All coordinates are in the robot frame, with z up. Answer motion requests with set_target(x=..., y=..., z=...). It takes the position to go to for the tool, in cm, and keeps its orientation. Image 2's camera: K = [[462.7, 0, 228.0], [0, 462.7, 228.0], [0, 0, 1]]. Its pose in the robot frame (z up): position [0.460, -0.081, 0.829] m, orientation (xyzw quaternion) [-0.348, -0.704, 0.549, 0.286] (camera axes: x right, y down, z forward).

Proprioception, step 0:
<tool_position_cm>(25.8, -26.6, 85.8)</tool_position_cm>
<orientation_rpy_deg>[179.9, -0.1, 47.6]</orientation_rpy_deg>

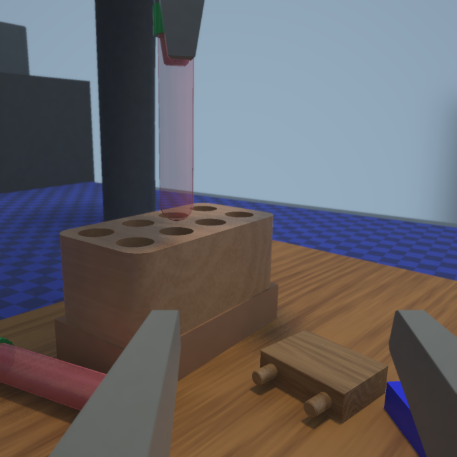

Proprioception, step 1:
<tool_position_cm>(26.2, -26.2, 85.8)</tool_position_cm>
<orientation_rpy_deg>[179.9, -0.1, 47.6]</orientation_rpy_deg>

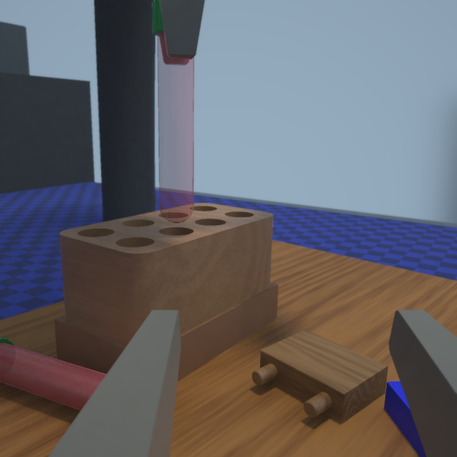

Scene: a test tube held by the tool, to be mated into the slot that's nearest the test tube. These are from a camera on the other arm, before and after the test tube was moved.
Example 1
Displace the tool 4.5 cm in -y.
set_target(x=26.2, y=-30.7, z=85.8)

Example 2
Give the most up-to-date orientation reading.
[179.9, -0.1, 47.6]

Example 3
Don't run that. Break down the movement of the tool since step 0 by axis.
(0.4, 0.4, 0.0)
